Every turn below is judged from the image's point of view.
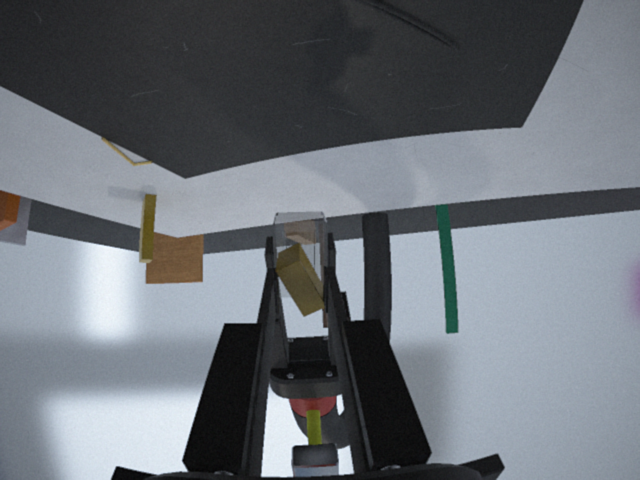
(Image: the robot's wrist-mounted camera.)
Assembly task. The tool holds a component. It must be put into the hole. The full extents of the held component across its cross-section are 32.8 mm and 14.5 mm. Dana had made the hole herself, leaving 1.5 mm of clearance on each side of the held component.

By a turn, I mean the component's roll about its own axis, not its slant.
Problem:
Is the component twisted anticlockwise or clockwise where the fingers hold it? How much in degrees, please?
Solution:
anticlockwise, 26°

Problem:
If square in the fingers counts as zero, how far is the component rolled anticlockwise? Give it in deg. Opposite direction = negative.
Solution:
26

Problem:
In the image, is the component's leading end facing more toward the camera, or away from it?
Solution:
away
